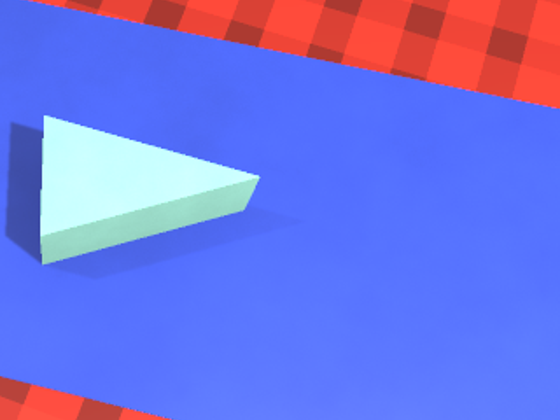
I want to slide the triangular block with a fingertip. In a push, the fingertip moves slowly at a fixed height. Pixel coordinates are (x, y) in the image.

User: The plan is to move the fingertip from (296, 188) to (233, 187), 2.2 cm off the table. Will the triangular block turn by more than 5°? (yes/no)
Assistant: no
